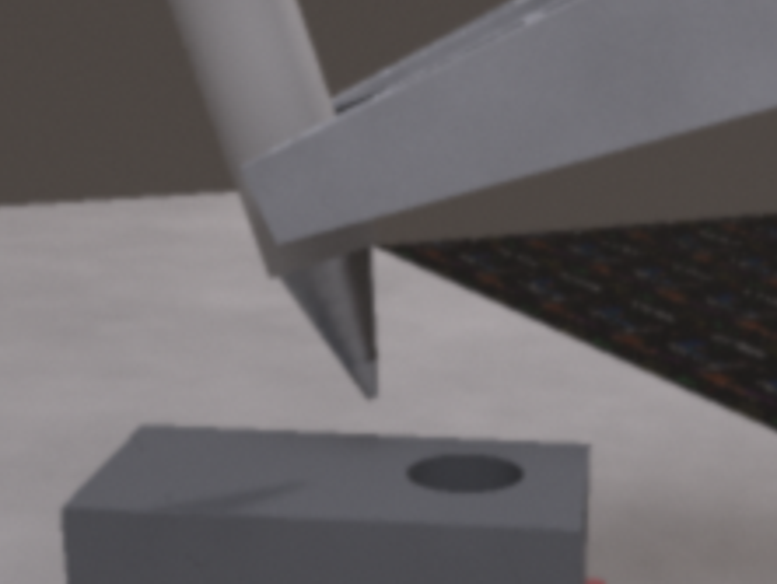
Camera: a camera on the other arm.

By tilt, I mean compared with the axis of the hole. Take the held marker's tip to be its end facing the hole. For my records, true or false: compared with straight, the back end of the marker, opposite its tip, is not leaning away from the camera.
False
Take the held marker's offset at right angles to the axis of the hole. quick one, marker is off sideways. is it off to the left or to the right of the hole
to the left
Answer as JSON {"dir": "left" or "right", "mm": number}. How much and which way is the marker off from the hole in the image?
{"dir": "left", "mm": 14.9}
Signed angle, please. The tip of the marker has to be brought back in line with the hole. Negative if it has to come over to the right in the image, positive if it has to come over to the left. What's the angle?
19°
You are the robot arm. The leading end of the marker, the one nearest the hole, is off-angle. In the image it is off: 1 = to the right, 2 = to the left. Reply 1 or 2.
1
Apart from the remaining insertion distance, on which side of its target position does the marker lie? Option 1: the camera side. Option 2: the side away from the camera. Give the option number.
2
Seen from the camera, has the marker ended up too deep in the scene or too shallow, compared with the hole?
Too deep
